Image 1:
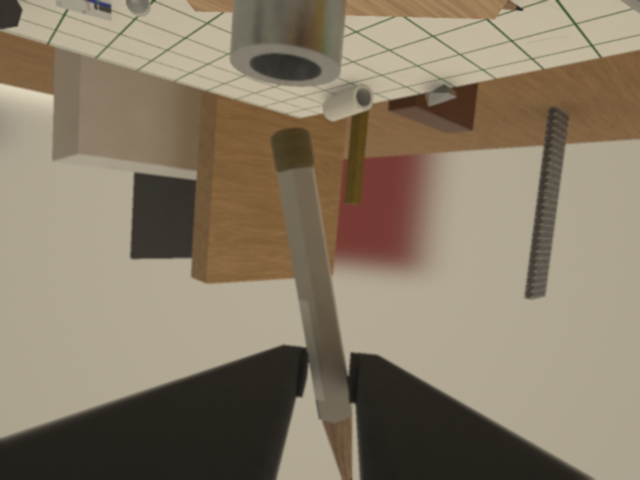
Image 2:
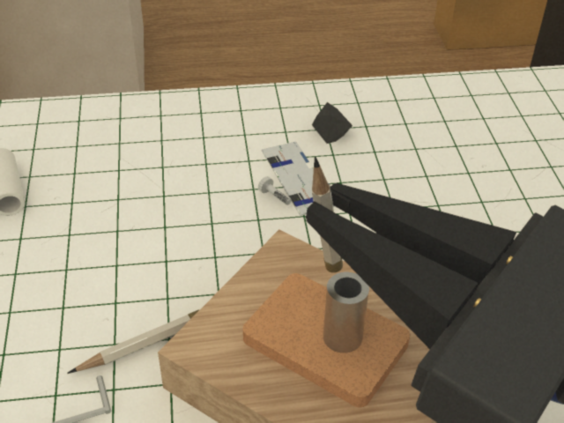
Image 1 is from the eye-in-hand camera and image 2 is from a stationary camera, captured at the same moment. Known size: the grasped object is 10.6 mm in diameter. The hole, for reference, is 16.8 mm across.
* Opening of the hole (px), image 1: x=285, y=68
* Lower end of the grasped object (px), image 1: x=289, y=131
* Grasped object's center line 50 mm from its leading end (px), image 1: x=320, y=317
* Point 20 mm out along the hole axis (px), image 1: x=279, y=155
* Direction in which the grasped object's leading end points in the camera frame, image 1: [-0.16, -0.98, -0.08]
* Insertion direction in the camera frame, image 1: [0.08, -0.99, -0.08]
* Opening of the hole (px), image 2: x=347, y=287
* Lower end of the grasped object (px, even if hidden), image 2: x=334, y=266
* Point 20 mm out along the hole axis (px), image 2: x=350, y=264
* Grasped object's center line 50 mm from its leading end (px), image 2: x=325, y=218
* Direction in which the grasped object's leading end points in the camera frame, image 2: [0.14, 0.58, 0.80]
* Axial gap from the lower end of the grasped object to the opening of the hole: 12.2 mm
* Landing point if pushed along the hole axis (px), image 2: x=333, y=279
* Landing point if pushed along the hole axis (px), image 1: x=292, y=83
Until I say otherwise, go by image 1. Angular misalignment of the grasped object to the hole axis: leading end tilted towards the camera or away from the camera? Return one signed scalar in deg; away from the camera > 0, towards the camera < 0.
1
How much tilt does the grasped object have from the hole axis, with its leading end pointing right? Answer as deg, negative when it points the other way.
-14
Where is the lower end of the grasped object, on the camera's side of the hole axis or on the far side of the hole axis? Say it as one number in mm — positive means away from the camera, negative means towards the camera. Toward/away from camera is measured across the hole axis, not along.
10.5
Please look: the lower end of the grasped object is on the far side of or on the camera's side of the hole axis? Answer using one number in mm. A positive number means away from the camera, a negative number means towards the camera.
10.5
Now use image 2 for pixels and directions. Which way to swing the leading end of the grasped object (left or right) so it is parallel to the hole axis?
Left
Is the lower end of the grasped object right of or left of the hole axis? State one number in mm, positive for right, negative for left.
-9.4
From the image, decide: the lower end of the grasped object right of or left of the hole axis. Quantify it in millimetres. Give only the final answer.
Left, 9.4 mm
